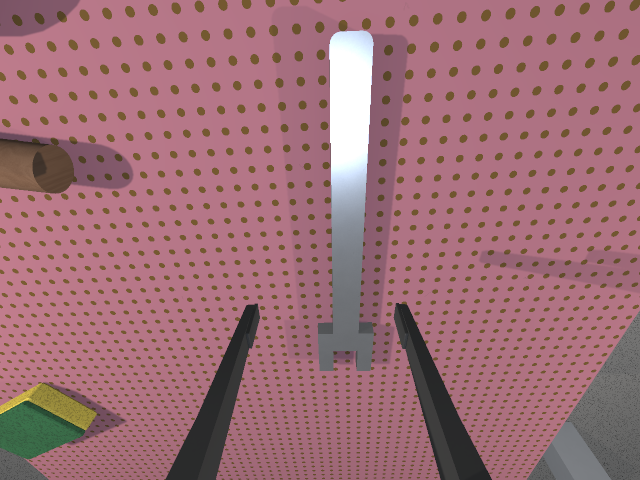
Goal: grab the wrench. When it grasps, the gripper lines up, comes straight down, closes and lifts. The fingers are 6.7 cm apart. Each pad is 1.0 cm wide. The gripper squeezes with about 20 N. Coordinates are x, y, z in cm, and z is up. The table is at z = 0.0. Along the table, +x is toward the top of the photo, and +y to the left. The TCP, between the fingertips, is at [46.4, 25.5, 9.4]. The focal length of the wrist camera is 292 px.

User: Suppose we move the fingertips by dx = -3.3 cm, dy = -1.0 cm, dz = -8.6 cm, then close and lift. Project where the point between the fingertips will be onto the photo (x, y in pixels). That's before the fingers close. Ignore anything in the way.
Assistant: [337, 264]

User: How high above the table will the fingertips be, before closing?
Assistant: 0.9 cm

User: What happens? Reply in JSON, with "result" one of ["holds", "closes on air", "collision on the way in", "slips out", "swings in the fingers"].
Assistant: {"result": "holds"}

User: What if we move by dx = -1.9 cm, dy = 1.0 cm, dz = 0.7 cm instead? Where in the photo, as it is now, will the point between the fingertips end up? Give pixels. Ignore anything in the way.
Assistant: [306, 346]

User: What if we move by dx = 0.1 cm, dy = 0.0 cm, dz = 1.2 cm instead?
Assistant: [326, 327]
